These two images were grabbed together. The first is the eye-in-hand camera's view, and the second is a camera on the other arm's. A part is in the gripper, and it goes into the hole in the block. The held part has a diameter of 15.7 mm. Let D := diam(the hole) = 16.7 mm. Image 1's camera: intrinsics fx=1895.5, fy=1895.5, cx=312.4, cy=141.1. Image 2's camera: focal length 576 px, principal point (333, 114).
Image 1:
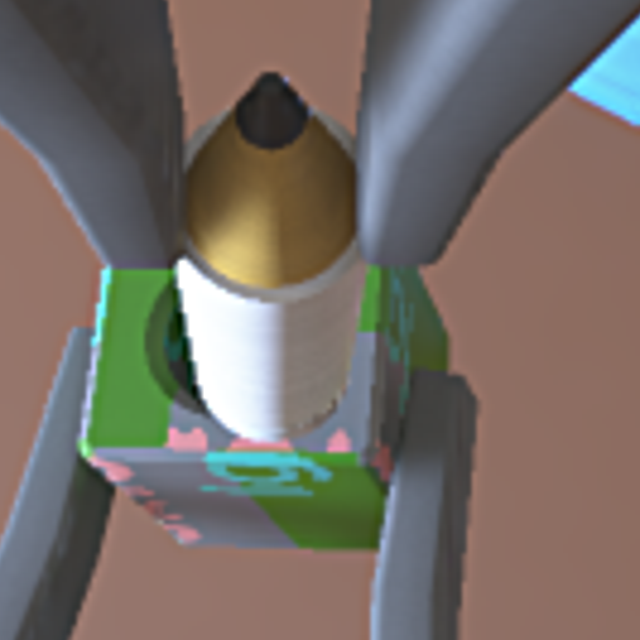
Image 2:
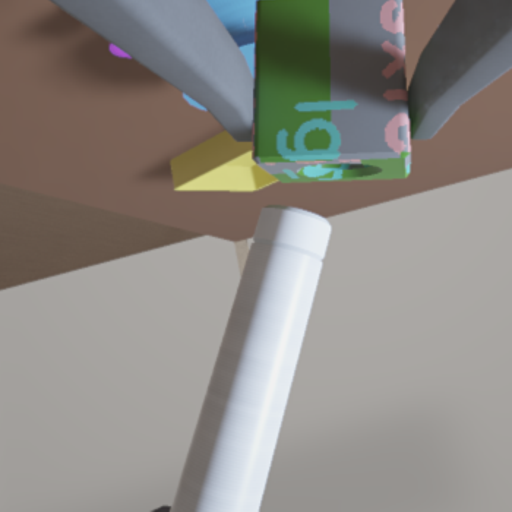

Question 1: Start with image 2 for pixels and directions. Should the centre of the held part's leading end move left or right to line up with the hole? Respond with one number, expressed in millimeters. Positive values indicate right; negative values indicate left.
10

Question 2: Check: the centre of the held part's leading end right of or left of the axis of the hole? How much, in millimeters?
Left, 10 mm

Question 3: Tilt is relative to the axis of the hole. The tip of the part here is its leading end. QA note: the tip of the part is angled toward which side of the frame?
Right

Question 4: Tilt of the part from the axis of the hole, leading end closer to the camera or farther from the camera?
Farther

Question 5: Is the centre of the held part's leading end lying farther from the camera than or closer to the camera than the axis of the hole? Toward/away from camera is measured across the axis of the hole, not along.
Closer

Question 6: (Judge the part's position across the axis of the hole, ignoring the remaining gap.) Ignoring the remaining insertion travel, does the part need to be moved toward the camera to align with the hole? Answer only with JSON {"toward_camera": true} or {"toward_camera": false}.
{"toward_camera": false}
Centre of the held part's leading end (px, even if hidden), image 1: (274, 368)
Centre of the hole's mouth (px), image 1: (230, 331)
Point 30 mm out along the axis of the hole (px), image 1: (150, 224)
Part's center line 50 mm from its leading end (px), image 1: (272, 239)
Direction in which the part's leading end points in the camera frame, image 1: [-0.02, 0.32, 0.95]
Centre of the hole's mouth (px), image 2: (339, 171)
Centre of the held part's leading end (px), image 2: (297, 214)
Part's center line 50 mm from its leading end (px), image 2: (226, 468)
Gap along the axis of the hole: 11 mm
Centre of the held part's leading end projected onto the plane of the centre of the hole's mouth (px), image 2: (297, 166)
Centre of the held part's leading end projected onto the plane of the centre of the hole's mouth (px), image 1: (298, 401)

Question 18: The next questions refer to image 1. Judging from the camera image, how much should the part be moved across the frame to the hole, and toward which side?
8 mm toward the left
